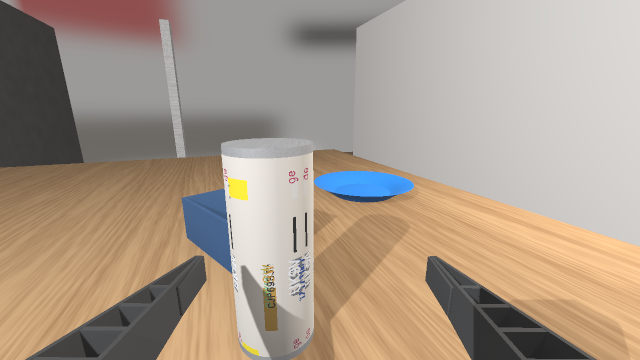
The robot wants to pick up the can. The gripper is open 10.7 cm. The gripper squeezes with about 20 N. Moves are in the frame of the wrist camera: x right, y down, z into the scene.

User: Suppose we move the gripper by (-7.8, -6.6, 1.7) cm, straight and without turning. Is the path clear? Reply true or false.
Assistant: false

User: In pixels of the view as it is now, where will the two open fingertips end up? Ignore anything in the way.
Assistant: (75, 136) and (270, 137)
